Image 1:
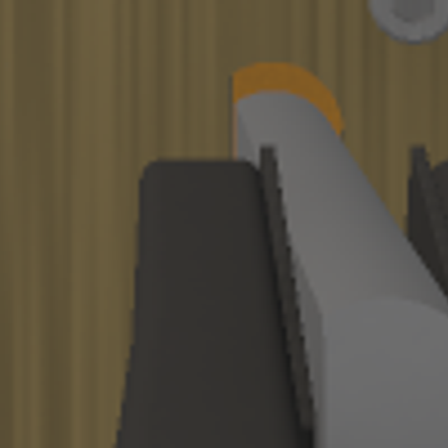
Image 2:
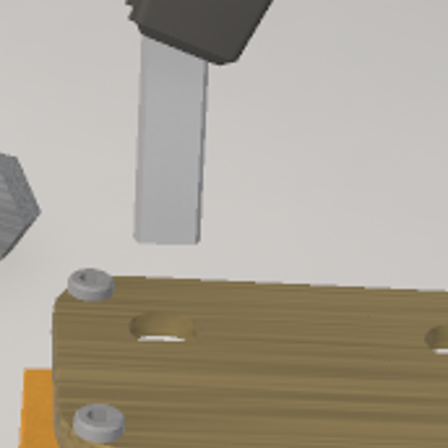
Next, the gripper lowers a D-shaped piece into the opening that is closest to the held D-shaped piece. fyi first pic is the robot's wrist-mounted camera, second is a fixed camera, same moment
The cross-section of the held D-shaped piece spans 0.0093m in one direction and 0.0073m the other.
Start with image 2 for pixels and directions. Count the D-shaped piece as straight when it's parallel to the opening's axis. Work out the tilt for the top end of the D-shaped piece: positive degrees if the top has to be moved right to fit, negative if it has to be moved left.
+3°
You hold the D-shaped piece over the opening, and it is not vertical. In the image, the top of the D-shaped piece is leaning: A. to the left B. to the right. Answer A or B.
A
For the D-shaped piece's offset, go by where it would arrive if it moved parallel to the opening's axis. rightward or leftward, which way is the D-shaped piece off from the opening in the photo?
leftward
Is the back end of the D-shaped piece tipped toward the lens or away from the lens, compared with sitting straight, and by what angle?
Away from the lens, 6°
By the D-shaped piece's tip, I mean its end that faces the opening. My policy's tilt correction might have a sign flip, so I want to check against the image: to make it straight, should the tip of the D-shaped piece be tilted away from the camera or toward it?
The tip should be tilted away from the camera.
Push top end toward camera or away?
toward
